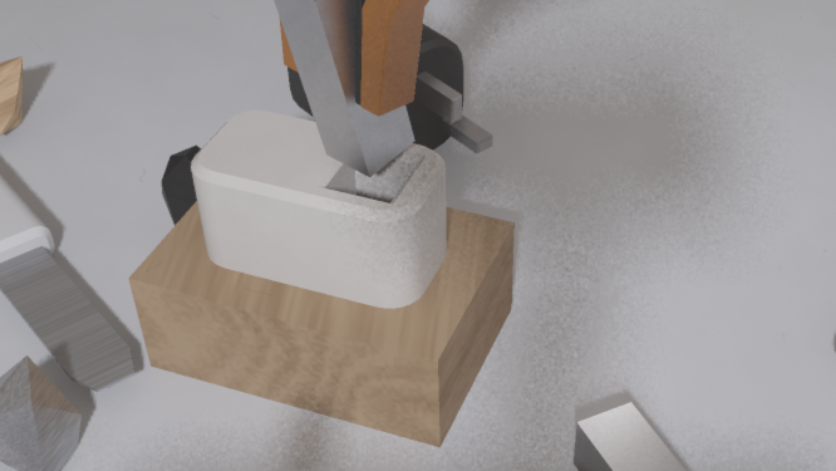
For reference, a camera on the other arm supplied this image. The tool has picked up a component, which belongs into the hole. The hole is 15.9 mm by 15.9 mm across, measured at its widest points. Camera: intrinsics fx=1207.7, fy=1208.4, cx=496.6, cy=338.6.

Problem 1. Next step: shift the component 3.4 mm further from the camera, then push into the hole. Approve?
No. That move goes the wrong way. Tilt the component's back end 10.3 degrees to the right and 4.4 degrees further from the camera, pivoting on its tip. Roll it 22.6 degrees anticlockwise, as seen from its back end. Shift the component 3.4 mm nearer to the camera. Then push it straight in.
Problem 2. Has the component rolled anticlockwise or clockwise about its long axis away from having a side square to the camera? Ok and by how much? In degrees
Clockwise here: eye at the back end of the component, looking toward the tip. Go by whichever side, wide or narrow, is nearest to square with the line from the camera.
33.5 degrees anticlockwise
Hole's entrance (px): [370, 170]
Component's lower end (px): [370, 148]
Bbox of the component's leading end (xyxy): [326, 119, 415, 178]
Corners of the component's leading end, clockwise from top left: [326, 155], [371, 119], [415, 141], [370, 178]
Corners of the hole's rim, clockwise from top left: [352, 144], [416, 158], [389, 198], [323, 182]
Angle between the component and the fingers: 16.6 degrees
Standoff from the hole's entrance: 3.7 mm
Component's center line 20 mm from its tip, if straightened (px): [365, 70]
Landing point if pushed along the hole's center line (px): [371, 161]
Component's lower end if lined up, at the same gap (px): [369, 157]
